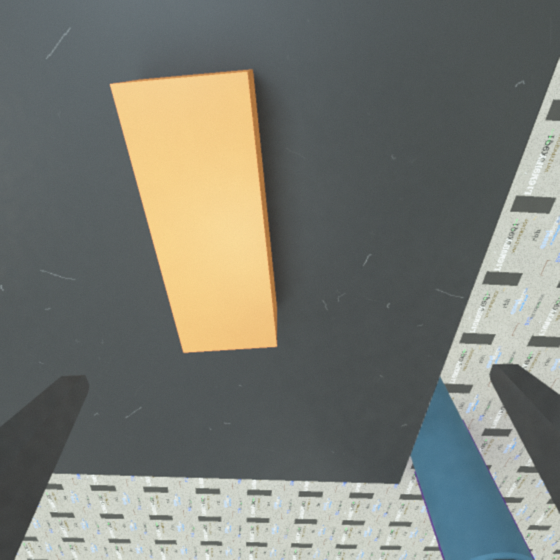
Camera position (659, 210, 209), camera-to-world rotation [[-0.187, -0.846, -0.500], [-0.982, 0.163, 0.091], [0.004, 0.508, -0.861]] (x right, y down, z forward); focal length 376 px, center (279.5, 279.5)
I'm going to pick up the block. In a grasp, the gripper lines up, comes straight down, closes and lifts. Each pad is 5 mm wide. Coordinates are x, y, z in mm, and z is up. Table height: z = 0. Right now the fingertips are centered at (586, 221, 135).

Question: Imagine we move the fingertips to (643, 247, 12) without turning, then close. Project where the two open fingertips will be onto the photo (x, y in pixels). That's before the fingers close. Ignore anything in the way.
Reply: (95, 117) and (320, 109)

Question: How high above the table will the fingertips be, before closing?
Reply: 12 mm

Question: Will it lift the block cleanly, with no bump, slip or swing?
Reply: Yes

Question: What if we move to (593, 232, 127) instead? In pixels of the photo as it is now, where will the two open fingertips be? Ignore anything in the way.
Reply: (52, 348) and (440, 337)

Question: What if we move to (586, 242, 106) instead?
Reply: (66, 327) and (386, 318)
